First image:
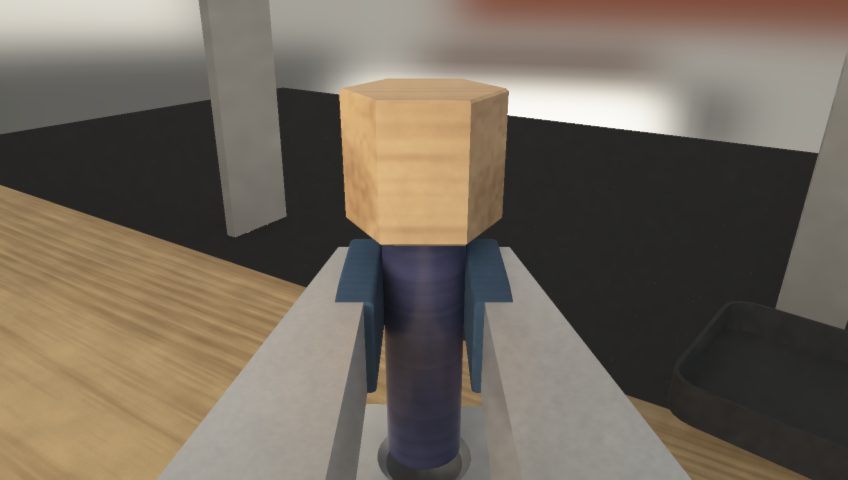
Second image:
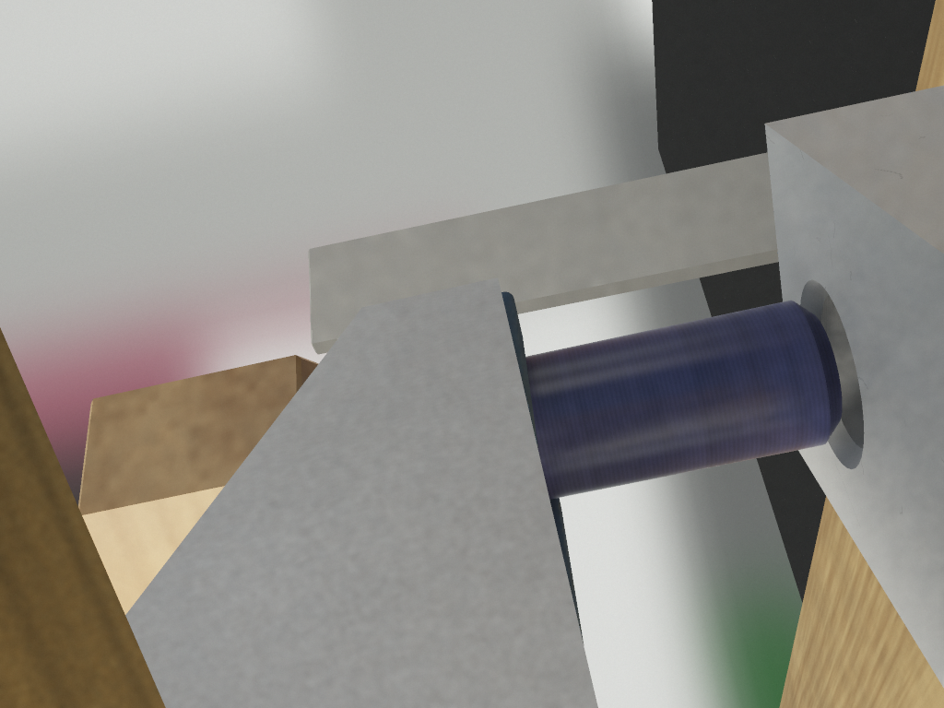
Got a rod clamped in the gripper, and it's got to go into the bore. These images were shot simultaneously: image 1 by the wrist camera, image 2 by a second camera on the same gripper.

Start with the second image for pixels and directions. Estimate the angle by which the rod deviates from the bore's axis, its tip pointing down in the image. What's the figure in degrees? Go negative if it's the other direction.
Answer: -1

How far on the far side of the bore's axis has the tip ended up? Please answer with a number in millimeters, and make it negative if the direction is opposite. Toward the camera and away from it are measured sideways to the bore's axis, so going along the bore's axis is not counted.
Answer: 2
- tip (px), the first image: [423, 449]
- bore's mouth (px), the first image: [424, 455]
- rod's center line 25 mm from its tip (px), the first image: [423, 362]
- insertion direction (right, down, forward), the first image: [-0.01, 0.92, 0.39]
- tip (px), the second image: [822, 368]
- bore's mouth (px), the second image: [829, 374]
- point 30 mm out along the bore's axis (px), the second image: [575, 422]
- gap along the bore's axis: 0 mm
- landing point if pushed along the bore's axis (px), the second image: [824, 368]
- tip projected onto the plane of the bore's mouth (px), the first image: [423, 449]
